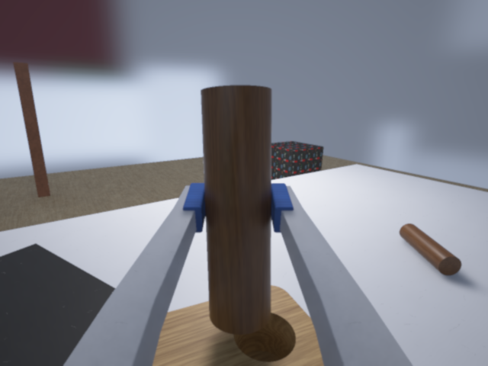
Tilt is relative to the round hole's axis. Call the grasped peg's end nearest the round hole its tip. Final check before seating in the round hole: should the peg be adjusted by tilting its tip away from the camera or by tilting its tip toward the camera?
It should be adjusted by tilting its tip 5.5° away from the camera.
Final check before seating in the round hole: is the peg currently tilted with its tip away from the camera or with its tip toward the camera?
It is tilted with its tip 5.5° toward the camera.
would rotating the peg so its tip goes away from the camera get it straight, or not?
yes
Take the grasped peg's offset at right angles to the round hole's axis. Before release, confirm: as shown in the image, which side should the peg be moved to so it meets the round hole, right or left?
Right
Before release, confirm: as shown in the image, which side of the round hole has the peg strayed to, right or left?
Left
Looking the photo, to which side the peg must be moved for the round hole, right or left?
Right
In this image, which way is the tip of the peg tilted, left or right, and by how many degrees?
Right, 2.5 degrees
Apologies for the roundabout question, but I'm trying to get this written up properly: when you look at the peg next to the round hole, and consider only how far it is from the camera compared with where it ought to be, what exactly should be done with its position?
Move it closer to the camera
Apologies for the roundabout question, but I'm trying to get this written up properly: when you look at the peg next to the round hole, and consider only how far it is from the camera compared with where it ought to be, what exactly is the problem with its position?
It's too far from the camera
